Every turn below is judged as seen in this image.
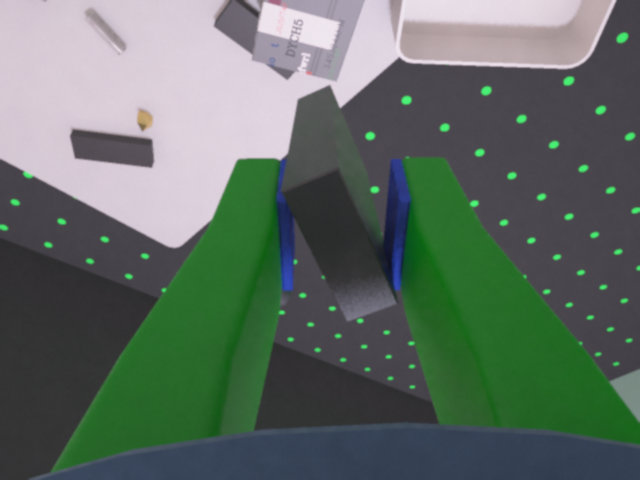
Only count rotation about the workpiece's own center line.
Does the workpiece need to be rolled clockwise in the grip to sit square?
yes
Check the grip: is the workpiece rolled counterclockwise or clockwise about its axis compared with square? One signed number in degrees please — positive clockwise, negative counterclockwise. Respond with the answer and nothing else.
-23
